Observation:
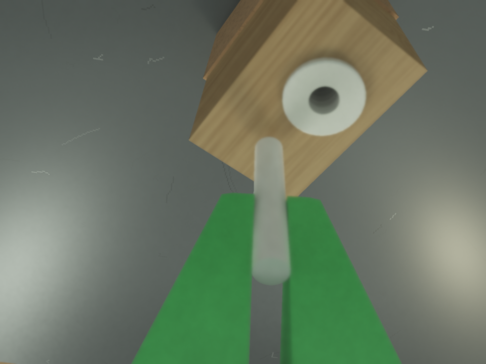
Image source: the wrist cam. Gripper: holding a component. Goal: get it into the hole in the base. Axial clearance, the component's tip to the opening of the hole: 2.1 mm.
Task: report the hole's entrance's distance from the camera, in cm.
12.9 cm
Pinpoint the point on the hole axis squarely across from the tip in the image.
x=324, y=104
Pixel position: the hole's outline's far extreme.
x=324, y=114
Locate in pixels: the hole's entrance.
x=324, y=100
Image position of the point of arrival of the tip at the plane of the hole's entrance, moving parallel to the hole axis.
x=268, y=144
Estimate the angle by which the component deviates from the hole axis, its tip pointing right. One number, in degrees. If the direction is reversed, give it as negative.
-1.5
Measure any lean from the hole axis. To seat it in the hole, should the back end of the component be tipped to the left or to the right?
left
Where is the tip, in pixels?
x=268, y=148
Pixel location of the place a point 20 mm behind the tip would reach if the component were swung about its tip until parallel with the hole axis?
x=267, y=192
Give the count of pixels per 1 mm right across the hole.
3.9
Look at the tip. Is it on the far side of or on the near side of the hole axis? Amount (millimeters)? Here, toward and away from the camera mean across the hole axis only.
12.2 mm to the far side
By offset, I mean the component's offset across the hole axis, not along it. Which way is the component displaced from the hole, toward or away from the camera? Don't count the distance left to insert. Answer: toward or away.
away
